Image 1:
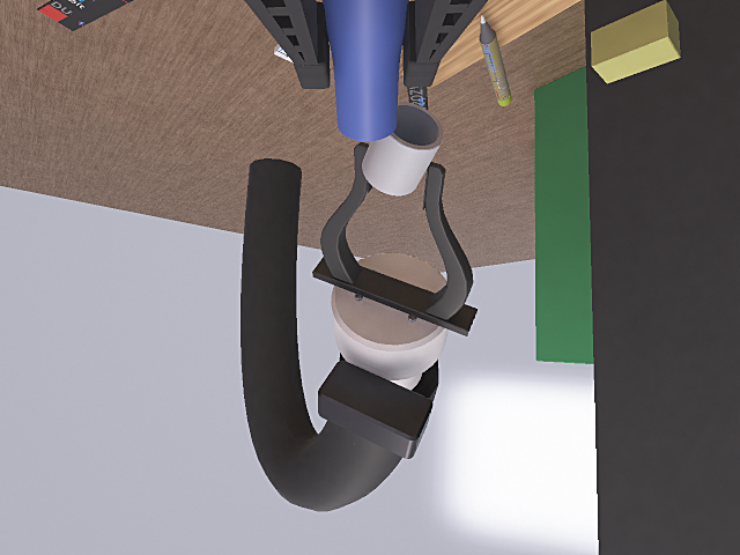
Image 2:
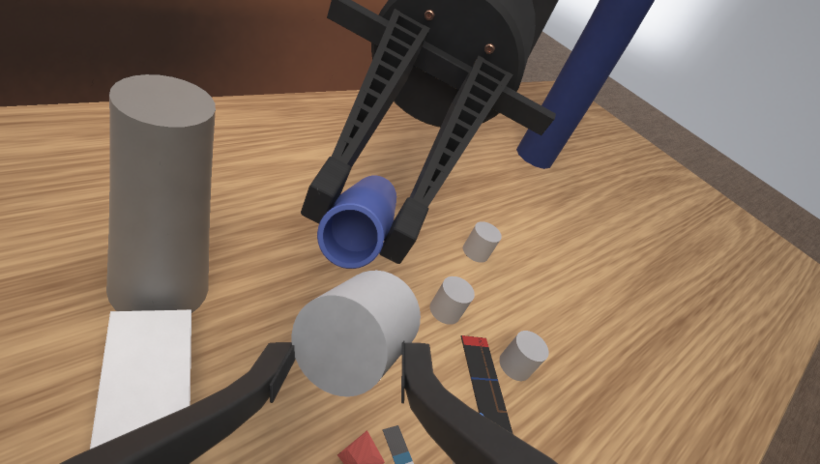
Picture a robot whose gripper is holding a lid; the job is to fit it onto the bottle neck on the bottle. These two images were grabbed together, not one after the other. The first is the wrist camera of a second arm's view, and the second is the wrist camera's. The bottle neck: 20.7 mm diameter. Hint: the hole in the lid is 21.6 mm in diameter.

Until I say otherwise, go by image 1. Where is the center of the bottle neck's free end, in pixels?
[367, 124]
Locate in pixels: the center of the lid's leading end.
[413, 124]
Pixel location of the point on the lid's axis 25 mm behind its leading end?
[392, 168]
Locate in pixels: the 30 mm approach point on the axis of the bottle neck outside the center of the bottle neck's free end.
[368, 190]
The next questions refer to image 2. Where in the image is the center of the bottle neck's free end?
[350, 236]
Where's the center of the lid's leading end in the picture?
[378, 312]
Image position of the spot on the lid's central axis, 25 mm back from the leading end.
[341, 343]
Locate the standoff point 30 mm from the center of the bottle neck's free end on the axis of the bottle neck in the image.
[337, 257]
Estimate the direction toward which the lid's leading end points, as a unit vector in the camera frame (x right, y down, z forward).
[0.32, -0.15, 0.94]
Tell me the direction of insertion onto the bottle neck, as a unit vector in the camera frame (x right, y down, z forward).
[-0.01, -0.17, 0.99]
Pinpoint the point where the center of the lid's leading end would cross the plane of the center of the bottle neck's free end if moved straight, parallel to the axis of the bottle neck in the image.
[380, 302]
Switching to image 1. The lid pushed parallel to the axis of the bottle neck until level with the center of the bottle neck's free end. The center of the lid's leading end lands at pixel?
[414, 101]
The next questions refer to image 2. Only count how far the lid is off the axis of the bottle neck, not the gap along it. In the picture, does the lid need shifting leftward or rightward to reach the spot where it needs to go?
It needs shifting leftward.
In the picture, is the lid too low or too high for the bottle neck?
It's too low in the picture.
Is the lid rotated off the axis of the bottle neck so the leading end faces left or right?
right
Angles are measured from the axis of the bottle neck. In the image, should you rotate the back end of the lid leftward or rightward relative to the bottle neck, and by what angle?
Rightward, 19°
